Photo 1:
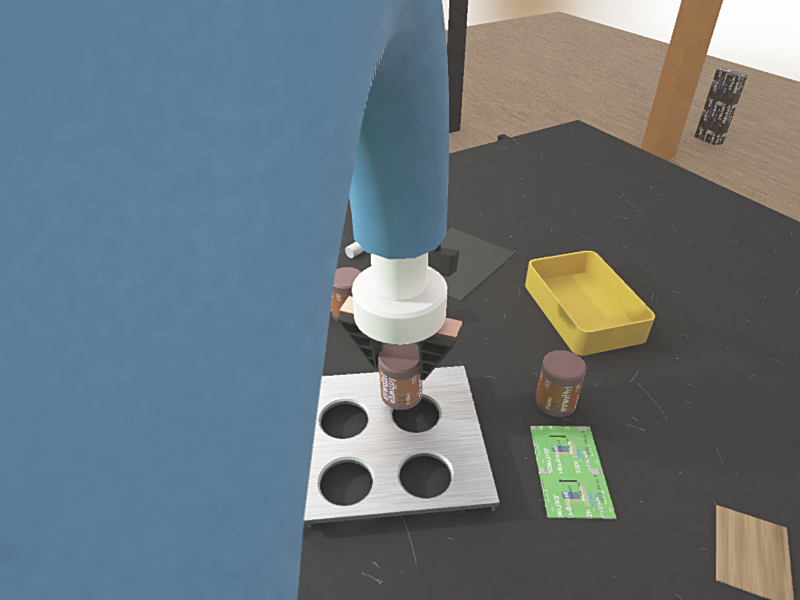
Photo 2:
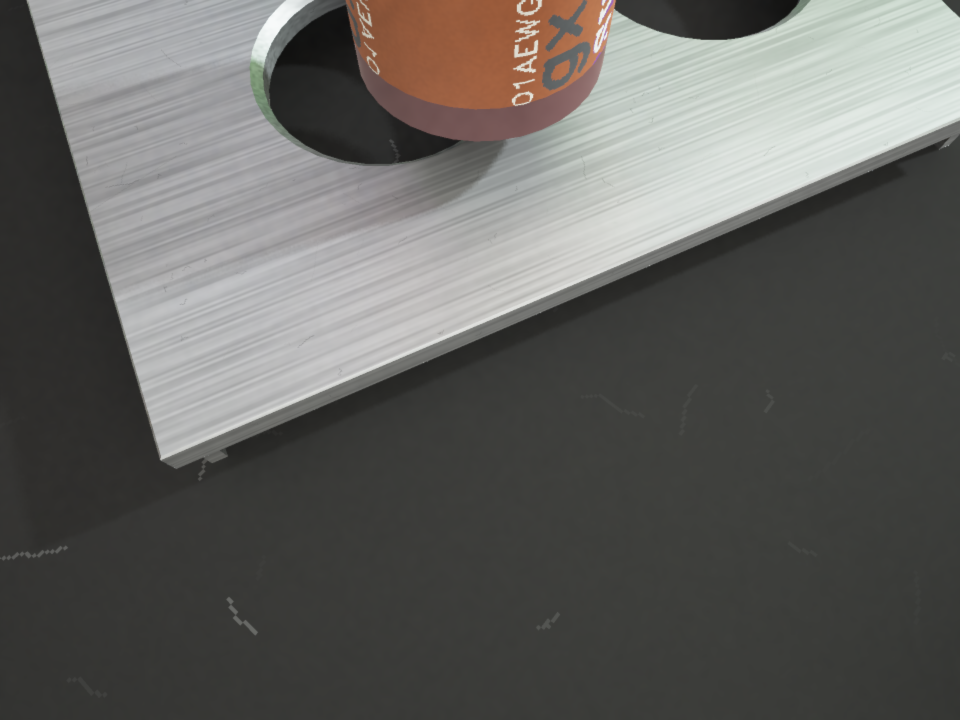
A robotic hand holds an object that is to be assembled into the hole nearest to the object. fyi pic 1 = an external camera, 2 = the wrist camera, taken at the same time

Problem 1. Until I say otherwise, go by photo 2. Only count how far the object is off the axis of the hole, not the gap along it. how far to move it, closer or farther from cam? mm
farther, 12 mm

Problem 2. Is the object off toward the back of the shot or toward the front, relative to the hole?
Toward the front

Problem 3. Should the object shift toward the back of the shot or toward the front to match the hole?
Toward the back

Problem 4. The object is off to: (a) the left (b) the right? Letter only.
b

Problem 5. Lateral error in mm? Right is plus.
18 mm

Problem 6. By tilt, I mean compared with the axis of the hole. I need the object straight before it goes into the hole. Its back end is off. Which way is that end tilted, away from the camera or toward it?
Away from the camera.

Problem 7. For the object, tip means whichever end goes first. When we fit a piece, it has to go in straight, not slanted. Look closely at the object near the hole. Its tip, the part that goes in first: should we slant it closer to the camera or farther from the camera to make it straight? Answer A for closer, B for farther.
B
